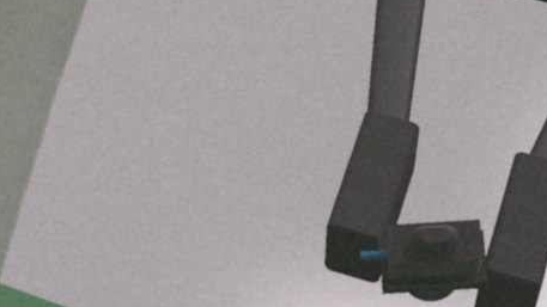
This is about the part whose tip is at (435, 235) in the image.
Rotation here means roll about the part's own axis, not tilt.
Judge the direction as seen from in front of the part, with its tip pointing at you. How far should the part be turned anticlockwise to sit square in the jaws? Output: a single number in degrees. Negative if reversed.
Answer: -20

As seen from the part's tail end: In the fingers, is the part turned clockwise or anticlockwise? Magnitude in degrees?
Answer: 20° clockwise

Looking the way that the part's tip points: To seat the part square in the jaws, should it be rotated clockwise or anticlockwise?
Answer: Anticlockwise

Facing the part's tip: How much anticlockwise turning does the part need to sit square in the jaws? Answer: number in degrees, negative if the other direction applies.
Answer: -20
